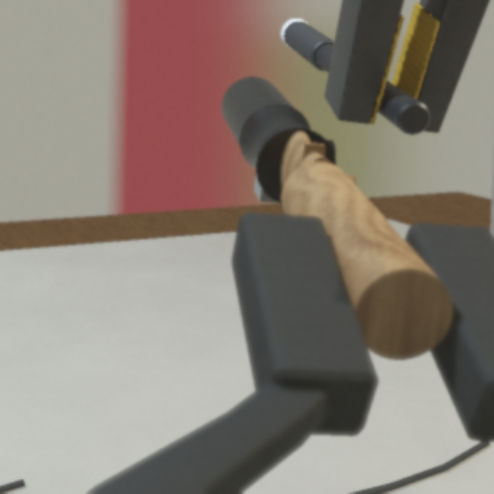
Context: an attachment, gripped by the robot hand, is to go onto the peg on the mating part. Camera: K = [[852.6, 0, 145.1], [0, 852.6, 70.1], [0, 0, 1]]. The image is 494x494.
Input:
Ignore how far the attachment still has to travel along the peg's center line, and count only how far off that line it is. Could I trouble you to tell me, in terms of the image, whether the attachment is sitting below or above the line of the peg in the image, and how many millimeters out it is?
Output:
Above, 3.1 mm
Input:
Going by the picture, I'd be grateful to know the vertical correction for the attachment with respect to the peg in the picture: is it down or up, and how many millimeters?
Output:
Down, 3.1 mm
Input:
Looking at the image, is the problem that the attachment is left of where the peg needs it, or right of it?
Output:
It's left of it.
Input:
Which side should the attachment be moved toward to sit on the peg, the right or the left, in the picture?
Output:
right
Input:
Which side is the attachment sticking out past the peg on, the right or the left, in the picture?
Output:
left
